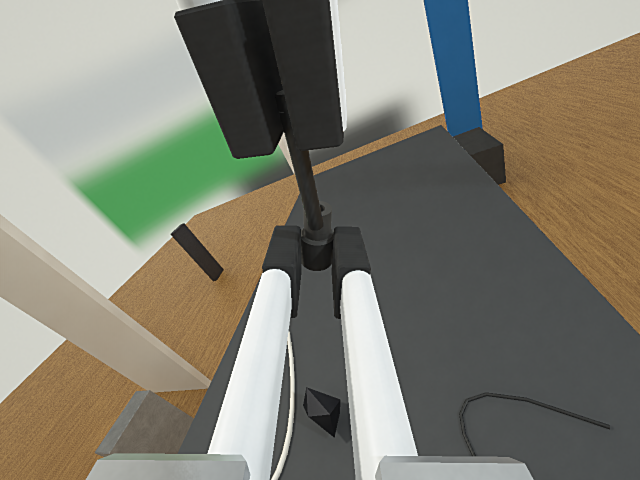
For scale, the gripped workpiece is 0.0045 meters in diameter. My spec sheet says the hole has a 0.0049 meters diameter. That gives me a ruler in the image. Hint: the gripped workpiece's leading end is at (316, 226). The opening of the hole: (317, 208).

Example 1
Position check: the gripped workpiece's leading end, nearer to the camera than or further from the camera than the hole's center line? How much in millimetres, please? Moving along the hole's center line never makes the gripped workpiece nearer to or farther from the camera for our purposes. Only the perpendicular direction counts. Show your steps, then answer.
Tip at (316, 226), hole at (317, 208)
Gap along the axis ≈ 0.5 mm
Pushed straight in, it lands at (316, 227)
Its miss has a component of 19.7 px nearer to the camera
Scale that way ≈ 1.83 px/mm
Offset = 19.7 / 1.83 = 10.8 mm
Answer: 10.8 mm nearer

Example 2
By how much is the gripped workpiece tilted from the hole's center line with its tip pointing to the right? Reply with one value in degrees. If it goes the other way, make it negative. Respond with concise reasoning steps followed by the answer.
Tip at (316, 226)
20 mm back along its center line: (301, 164)
If it were straight, that would be at (317, 160)
The difference has a component of 15.3 px to the left
At about 4.11 px/mm, that's 15.3 / 4.11 = 3.7 mm
Its tail end leans asin(3.7 / 20) = 11° that way, so its tip points to the right
Answer: 11
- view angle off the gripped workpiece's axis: 51°
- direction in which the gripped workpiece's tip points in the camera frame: [0.17, 0.72, 0.68]
